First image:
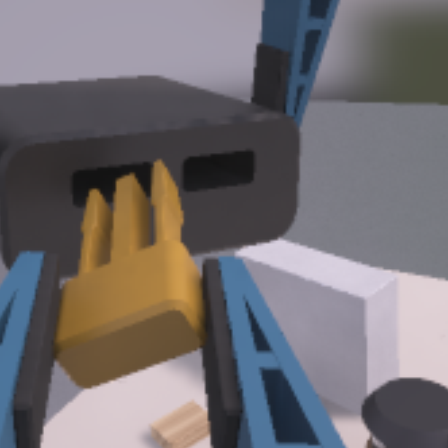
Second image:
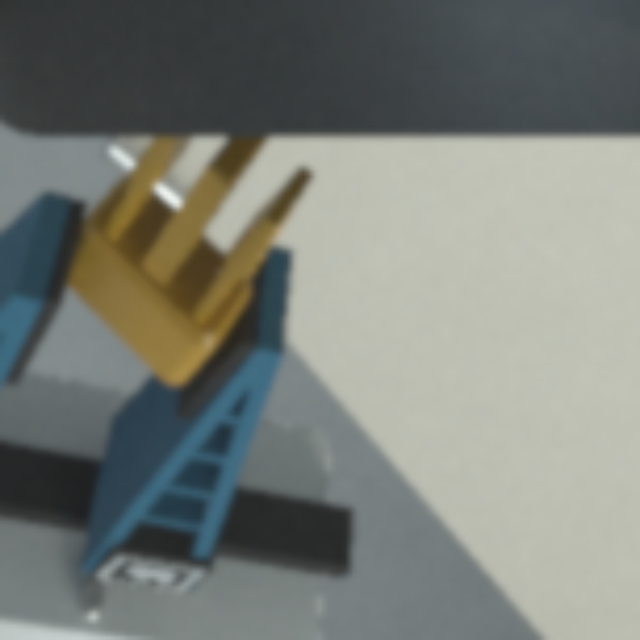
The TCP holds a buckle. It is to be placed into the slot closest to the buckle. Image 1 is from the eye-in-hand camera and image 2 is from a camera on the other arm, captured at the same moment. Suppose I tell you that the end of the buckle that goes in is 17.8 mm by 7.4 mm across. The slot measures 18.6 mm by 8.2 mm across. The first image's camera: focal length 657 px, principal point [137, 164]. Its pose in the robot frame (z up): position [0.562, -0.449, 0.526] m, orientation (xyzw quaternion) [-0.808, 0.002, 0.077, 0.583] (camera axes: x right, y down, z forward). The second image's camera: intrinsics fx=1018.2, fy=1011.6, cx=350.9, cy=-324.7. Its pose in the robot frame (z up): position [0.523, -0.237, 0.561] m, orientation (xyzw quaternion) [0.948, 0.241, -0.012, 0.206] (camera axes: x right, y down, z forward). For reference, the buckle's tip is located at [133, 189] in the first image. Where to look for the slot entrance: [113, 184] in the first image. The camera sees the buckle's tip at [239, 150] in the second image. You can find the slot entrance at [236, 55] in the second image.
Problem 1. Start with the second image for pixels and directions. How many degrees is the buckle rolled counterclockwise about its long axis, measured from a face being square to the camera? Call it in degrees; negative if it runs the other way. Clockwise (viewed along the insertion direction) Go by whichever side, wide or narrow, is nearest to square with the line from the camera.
4
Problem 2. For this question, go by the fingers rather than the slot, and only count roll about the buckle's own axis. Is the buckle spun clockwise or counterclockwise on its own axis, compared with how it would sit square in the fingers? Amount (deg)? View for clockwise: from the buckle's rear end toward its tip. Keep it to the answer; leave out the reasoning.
counterclockwise, 29 degrees
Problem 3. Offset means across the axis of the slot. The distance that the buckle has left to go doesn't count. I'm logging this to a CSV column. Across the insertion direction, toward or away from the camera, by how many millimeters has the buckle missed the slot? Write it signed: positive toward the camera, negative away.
2.0
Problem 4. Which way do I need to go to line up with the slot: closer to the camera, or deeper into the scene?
Deeper into the scene.
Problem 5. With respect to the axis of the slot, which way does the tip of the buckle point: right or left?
right
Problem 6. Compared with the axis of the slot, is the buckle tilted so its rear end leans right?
no
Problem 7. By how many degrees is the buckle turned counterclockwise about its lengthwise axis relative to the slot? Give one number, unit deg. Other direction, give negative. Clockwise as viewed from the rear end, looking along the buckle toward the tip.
29
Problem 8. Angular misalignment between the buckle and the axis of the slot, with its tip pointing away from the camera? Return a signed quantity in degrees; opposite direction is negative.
-18
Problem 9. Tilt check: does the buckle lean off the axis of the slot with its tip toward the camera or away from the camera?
toward
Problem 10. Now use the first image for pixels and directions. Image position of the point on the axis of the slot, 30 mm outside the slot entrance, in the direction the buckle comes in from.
[172, 230]
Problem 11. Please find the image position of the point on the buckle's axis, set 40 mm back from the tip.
[129, 334]
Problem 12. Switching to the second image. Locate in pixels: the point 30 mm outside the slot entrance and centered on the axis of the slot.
[247, 253]
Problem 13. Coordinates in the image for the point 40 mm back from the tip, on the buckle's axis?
[144, 291]
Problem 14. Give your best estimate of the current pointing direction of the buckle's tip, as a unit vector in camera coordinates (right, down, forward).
[0.37, -0.73, -0.57]
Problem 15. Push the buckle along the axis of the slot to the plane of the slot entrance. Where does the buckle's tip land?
[235, 69]
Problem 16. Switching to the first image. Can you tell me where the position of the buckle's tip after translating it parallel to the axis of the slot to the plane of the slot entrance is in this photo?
[113, 175]
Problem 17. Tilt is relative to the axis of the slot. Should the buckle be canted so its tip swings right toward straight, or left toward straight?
Left
